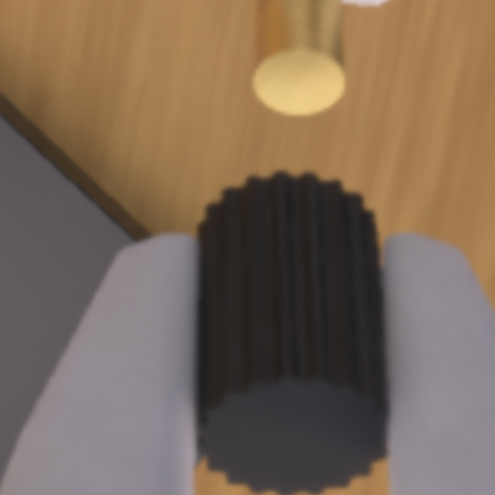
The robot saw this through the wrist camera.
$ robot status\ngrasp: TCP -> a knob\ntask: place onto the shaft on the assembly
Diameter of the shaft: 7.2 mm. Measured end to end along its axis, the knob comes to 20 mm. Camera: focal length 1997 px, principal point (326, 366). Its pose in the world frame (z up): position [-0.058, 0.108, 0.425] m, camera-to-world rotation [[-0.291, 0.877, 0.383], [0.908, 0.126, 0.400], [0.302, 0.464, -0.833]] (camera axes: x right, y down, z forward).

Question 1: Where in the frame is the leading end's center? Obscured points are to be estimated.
(287, 234)
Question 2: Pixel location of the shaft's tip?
(299, 82)
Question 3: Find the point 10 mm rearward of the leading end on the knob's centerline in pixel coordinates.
(290, 333)
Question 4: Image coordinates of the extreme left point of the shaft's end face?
(253, 82)
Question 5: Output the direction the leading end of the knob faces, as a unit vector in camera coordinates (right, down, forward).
[-0.04, -0.77, 0.64]
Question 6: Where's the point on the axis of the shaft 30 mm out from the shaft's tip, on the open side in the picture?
(301, 387)
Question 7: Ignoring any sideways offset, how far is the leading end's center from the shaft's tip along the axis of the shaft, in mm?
13 mm
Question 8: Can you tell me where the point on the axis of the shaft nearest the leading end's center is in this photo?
(300, 203)
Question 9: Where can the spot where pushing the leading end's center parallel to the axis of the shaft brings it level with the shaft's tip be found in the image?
(287, 114)
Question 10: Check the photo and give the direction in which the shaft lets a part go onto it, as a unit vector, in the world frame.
[-0.47, 0.13, -0.87]
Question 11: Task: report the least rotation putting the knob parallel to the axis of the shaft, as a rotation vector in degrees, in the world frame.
[0, 3, 0]
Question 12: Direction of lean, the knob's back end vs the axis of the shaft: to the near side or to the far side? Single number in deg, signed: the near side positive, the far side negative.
+3
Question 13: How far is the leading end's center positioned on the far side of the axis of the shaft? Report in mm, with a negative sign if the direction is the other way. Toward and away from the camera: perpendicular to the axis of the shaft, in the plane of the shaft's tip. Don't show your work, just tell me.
+4
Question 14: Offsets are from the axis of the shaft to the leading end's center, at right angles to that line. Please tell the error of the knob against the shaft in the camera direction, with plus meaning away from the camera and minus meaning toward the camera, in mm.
+4 mm
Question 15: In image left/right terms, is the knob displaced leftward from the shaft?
Yes
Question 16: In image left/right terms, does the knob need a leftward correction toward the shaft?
No
